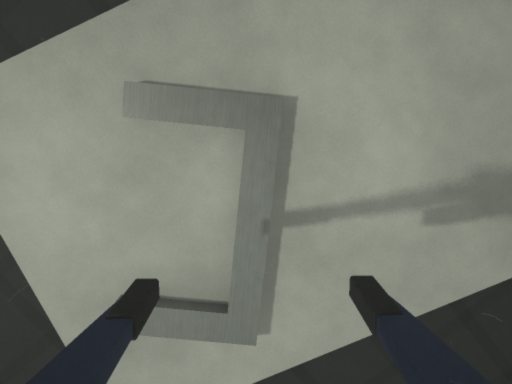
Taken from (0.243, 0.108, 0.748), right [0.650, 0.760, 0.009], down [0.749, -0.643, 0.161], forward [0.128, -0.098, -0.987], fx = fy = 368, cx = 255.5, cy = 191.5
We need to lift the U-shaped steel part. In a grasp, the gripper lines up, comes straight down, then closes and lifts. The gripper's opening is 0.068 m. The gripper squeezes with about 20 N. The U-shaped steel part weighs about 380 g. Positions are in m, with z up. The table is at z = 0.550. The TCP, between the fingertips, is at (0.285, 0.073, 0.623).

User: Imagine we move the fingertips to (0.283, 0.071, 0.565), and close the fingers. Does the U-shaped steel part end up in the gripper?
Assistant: No

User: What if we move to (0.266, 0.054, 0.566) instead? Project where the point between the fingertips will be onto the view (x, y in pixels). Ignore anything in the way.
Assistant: (202, 237)

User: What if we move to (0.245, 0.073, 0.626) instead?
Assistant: (178, 207)

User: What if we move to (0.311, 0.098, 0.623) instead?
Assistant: (354, 295)

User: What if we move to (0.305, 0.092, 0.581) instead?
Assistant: (313, 256)

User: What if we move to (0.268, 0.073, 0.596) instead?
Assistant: (227, 232)

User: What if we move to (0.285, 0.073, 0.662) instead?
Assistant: (255, 352)

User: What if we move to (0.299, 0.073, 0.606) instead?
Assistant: (276, 295)
